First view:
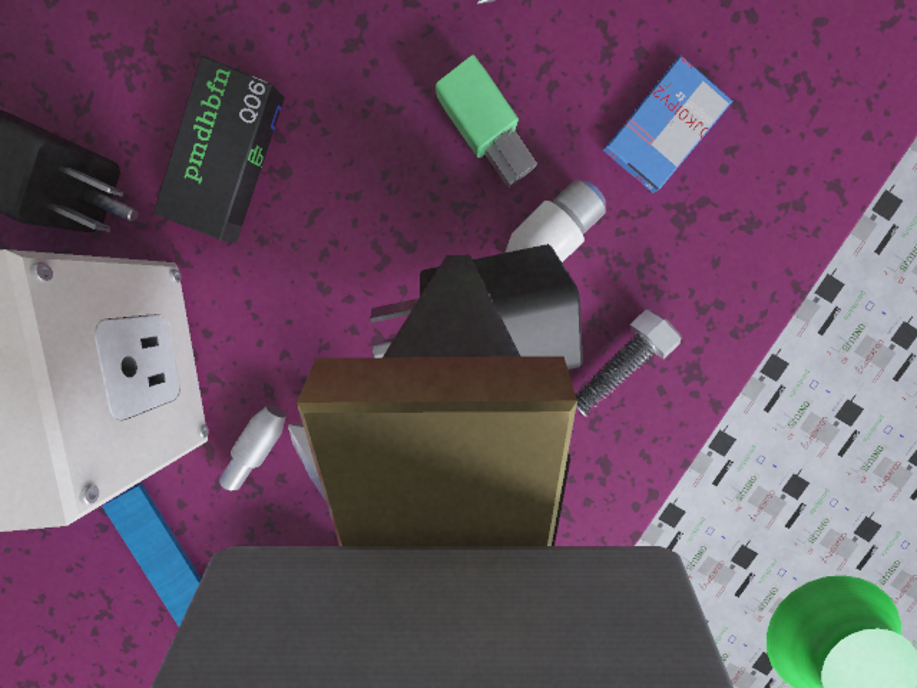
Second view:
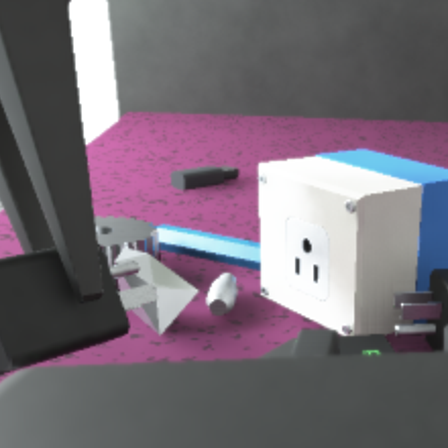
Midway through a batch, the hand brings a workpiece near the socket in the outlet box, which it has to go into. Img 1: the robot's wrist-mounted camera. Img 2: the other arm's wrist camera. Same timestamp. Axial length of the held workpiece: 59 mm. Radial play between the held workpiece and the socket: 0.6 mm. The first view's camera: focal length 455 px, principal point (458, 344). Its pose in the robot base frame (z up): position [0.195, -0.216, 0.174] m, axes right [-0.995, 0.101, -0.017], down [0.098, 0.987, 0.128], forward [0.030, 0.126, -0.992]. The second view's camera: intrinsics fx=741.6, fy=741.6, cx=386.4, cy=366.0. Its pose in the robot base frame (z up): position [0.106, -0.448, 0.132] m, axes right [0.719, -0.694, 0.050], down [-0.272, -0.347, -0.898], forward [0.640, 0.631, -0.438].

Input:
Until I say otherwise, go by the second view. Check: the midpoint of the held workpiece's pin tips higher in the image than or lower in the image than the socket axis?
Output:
higher
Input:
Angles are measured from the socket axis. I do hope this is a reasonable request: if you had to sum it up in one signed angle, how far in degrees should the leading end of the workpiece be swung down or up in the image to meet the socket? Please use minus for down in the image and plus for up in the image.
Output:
-2°
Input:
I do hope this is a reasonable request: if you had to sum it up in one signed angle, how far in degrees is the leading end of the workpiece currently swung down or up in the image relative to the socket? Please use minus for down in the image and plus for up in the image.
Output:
+2°
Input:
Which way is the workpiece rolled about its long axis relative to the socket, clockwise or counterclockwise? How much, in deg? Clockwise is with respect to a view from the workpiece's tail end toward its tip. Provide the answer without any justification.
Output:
counterclockwise, 28°
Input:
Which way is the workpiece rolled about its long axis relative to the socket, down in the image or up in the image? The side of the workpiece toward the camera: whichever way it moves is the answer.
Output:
up
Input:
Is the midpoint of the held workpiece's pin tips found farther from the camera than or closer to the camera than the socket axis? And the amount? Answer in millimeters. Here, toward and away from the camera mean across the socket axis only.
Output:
closer, 2.4 mm
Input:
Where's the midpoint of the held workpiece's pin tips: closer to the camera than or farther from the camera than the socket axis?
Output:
closer
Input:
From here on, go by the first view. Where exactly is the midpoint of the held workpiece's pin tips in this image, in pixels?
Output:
(375, 341)
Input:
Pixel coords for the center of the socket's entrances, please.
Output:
(142, 363)
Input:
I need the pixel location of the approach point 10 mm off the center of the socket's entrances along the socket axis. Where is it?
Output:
(172, 360)
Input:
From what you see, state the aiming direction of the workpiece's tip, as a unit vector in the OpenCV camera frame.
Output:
[-0.98, 0.20, 0.04]
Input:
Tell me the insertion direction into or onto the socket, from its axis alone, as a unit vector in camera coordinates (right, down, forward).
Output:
[-0.99, 0.10, 0.03]
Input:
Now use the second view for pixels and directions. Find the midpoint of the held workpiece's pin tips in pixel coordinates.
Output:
(141, 282)
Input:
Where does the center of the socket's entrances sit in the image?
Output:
(306, 259)
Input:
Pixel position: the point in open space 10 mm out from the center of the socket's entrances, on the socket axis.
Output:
(288, 263)
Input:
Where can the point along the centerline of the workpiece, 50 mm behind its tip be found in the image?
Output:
(5, 317)
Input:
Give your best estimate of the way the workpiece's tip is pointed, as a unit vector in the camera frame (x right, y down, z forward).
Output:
[0.65, -0.30, 0.70]
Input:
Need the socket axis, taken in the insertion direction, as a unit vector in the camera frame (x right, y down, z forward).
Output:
[0.72, -0.27, 0.64]
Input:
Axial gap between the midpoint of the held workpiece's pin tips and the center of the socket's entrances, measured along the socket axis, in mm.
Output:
77.4 mm
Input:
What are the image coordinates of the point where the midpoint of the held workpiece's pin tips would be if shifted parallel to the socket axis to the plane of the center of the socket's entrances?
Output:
(307, 246)
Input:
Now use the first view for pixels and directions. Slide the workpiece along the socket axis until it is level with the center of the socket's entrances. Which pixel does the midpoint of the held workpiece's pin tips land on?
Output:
(129, 365)
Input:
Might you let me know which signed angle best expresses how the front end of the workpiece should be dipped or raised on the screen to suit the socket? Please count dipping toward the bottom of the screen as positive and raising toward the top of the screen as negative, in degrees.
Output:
-6°
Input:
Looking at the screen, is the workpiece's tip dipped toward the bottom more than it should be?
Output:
Yes
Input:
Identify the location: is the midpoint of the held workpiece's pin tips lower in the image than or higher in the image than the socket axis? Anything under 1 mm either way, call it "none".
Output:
none
